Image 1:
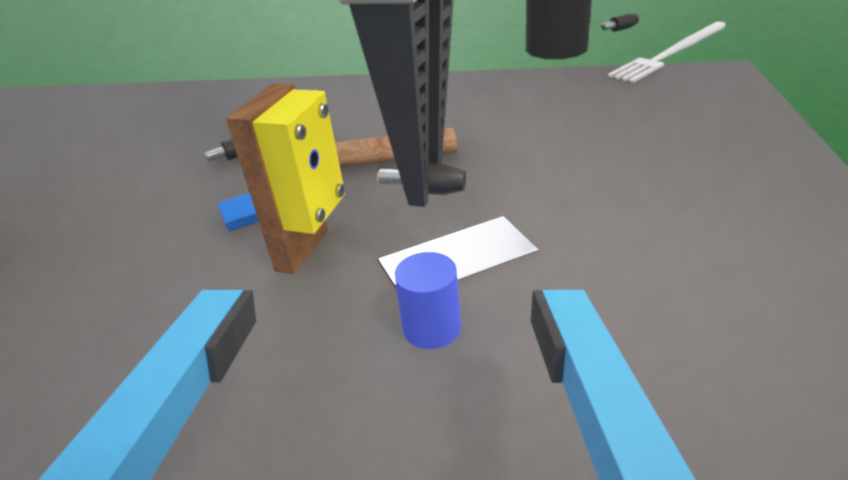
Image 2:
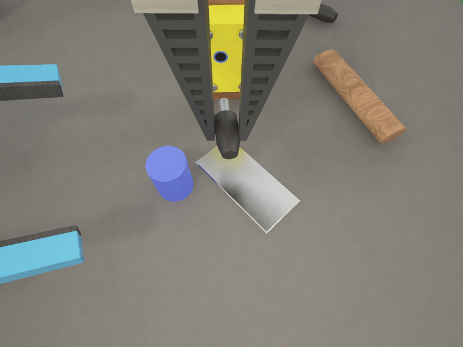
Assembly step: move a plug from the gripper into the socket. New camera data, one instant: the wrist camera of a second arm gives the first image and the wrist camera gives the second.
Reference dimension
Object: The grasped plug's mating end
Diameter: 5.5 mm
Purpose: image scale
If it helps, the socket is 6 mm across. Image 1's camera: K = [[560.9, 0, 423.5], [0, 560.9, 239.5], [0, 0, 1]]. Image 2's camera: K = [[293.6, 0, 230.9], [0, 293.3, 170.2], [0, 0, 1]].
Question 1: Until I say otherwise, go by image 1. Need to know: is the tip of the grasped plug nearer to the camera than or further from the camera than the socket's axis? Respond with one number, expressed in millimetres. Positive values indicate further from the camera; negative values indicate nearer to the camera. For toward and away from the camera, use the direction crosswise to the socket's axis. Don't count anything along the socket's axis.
4
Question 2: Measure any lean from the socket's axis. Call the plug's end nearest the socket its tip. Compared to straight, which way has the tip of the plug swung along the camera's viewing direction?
Toward the camera
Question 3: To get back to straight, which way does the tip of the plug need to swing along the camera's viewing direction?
Away from the camera
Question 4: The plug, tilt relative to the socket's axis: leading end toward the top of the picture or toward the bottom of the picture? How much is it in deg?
down, 2°
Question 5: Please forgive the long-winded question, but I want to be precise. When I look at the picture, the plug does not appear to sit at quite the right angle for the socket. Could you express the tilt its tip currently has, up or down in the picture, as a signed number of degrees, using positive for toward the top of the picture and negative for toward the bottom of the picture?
-2°
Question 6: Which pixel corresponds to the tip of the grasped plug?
(378, 176)
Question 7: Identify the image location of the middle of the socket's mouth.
(314, 159)
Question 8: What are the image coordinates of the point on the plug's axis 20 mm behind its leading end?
(430, 178)
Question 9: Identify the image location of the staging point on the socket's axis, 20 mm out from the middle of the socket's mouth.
(362, 163)
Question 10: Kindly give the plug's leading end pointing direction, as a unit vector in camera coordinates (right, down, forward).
[-0.97, -0.07, 0.22]
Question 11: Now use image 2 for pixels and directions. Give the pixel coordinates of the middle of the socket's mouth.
(220, 57)
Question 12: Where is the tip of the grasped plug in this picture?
(223, 100)
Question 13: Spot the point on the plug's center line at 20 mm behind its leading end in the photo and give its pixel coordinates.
(227, 132)
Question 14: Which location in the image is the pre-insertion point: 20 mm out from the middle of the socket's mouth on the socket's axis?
(220, 85)
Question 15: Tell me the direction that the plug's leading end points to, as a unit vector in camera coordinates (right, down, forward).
[-0.10, -0.88, 0.46]
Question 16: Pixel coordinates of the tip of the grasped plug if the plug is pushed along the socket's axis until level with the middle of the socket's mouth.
(223, 65)
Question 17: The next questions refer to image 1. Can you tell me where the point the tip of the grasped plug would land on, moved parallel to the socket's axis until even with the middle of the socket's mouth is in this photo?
(318, 170)
